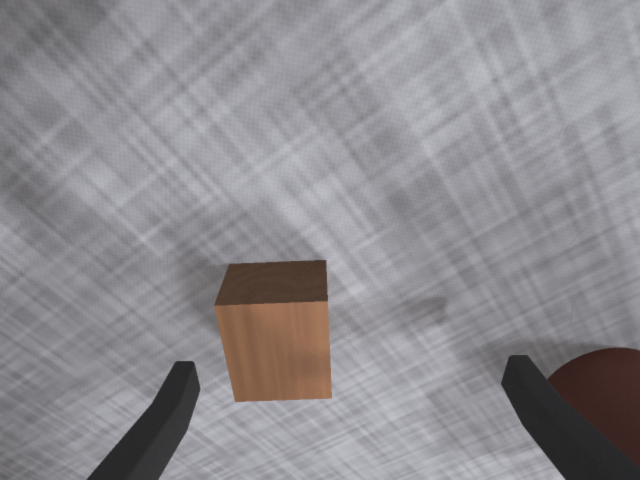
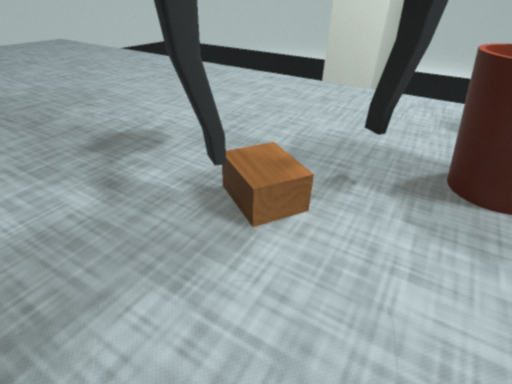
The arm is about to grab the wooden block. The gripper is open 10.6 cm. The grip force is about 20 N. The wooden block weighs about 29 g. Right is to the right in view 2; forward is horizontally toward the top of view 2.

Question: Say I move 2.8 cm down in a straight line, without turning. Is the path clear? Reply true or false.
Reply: true
